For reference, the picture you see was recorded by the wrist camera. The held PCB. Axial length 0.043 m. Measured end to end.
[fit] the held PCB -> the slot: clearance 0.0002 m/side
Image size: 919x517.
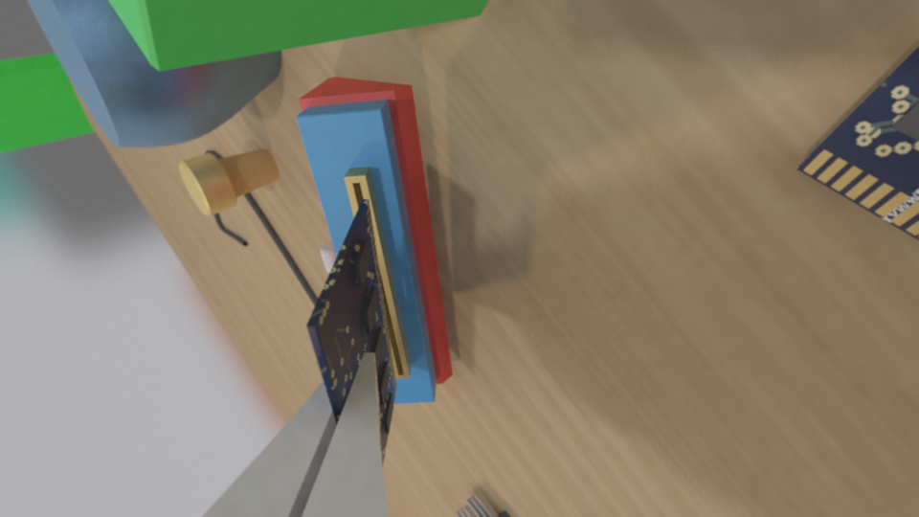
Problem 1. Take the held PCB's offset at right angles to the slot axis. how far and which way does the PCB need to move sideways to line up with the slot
1.3 mm left

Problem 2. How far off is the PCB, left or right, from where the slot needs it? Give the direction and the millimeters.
1.3 mm right

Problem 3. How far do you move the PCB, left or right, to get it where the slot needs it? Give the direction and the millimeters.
1.3 mm left

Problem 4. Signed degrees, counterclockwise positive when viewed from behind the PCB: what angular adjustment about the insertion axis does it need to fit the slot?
+5

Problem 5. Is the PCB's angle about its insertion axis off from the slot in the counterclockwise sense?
No.

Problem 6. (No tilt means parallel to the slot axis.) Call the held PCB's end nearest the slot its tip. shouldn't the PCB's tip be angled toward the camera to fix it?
no
